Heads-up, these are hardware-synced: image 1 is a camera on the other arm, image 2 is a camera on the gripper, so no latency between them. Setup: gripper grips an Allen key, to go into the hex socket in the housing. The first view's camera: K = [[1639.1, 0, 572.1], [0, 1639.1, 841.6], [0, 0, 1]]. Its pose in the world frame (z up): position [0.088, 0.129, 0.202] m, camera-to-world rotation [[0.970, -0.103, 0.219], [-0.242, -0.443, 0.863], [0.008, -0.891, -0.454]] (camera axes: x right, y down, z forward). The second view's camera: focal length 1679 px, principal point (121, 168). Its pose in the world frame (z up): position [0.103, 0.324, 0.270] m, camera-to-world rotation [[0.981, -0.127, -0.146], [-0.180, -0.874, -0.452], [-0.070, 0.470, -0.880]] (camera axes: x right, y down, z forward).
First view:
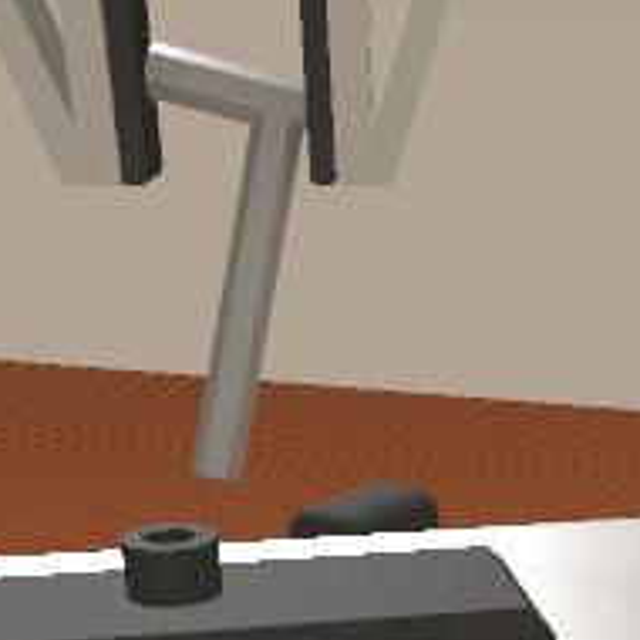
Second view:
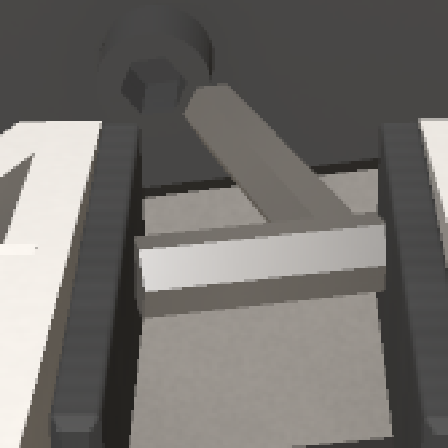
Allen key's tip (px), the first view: (215, 478)
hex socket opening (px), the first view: (169, 536)
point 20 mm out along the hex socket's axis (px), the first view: (144, 299)
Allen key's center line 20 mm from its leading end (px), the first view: (257, 240)
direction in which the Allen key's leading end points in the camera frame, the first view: [-0.23, 0.94, 0.24]
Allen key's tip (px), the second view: (212, 110)
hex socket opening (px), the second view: (153, 86)
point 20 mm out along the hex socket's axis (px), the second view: (136, 224)
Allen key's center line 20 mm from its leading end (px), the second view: (287, 194)
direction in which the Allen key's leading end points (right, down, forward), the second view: [-0.17, -0.28, 0.95]
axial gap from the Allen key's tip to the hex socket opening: 5 mm
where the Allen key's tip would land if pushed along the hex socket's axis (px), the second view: (214, 80)
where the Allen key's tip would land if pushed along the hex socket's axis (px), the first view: (220, 533)
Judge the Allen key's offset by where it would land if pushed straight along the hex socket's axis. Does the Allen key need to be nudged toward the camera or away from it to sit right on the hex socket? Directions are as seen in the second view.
Away from it
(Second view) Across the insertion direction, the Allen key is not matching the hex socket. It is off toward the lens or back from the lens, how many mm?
Toward the lens, 1 mm.
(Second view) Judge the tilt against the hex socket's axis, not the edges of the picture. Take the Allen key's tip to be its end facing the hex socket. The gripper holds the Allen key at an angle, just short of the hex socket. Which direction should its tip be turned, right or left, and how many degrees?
Right, 13 degrees
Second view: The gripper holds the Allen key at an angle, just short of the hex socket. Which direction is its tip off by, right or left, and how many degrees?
Left, 13 degrees
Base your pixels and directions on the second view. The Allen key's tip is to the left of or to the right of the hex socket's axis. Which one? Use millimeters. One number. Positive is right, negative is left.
+4
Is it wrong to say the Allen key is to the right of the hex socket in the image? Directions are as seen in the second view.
No
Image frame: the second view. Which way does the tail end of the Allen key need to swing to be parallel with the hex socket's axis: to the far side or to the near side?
far side
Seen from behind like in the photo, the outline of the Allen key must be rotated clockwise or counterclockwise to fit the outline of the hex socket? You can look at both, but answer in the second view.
counterclockwise
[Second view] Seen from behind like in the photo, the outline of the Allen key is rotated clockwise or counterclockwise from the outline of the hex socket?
clockwise
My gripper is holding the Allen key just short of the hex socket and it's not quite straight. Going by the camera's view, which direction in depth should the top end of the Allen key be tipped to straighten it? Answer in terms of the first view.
Toward the camera
